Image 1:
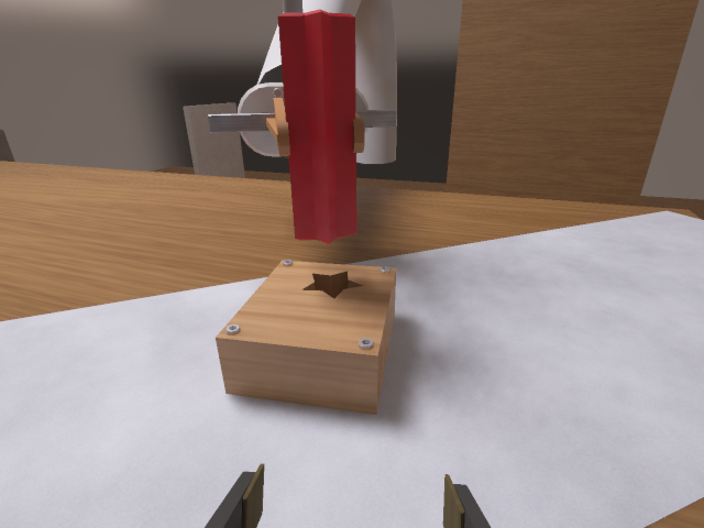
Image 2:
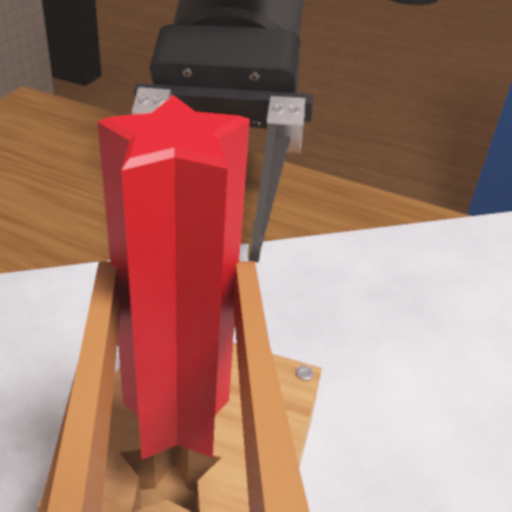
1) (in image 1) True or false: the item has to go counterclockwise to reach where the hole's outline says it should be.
False.
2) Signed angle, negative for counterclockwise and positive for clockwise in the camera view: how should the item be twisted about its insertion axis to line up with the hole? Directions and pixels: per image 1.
5°
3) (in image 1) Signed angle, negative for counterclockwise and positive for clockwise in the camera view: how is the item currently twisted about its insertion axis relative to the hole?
-5°
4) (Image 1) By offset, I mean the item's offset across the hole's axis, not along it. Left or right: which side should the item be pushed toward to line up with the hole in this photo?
right
